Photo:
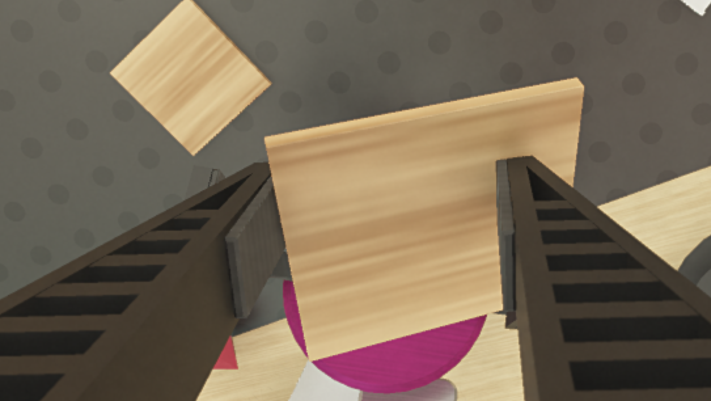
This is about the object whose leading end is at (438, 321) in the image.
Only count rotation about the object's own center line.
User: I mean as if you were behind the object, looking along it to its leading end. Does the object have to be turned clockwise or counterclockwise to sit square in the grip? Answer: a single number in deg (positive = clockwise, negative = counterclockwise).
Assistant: 18
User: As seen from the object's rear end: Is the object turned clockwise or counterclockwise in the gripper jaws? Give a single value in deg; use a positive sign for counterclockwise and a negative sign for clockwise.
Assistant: 18
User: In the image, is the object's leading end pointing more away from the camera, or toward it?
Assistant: away
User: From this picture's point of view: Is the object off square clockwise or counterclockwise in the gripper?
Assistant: counterclockwise
